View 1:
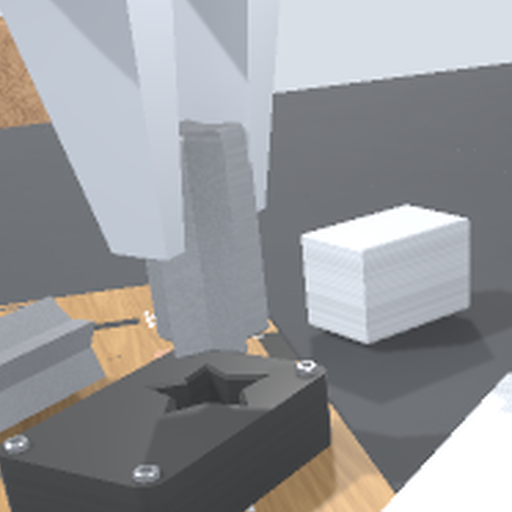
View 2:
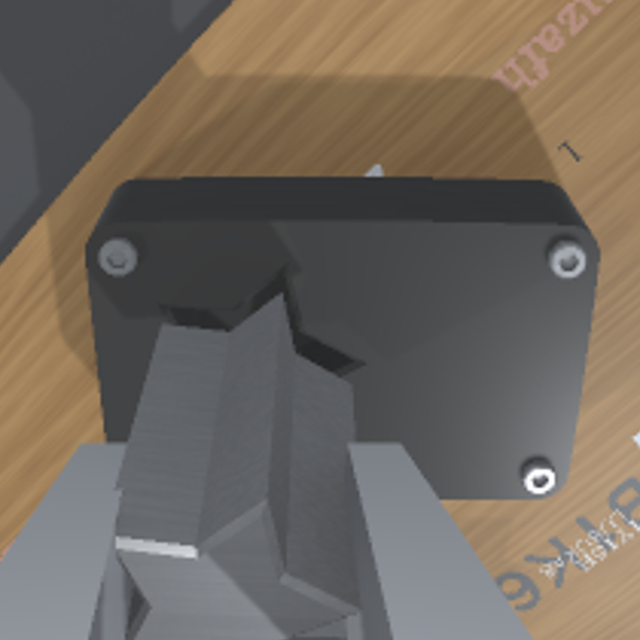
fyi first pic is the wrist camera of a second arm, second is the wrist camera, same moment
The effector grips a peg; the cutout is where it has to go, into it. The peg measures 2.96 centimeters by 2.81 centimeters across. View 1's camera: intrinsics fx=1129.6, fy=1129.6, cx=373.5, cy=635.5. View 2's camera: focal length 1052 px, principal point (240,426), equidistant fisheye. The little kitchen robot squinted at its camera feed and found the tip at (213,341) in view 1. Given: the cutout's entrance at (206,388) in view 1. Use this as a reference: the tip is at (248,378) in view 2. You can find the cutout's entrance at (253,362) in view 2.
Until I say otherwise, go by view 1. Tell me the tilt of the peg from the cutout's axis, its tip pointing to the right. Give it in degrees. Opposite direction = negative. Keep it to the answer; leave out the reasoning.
0
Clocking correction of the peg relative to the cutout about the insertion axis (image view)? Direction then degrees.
CCW 2 deg
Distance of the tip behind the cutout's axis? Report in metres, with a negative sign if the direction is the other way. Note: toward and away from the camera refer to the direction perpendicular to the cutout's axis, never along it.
-0.0031
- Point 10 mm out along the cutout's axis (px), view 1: (201,352)
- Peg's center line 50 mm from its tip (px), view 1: (185,136)
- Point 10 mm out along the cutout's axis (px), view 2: (249,393)
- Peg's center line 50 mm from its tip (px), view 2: (221,601)
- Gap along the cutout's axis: 0.0137 m
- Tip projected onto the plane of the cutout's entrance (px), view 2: (253,336)
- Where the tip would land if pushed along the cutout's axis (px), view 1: (220,390)
